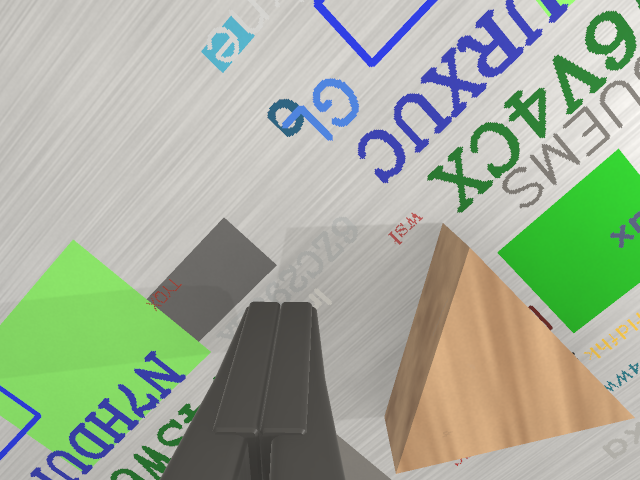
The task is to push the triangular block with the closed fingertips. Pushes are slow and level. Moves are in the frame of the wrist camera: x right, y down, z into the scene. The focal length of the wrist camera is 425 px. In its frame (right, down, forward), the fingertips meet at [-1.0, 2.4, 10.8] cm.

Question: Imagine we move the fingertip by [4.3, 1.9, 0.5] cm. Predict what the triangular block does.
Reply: It slides, and turns counterclockwise by about 30° (seen from above).

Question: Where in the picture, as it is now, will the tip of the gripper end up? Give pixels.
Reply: [443, 403]

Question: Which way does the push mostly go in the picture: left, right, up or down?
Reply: right

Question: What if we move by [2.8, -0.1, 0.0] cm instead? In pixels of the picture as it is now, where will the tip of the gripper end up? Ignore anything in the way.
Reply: [393, 331]

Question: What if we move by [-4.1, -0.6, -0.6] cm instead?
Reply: [110, 315]

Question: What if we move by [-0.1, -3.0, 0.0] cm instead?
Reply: [279, 216]
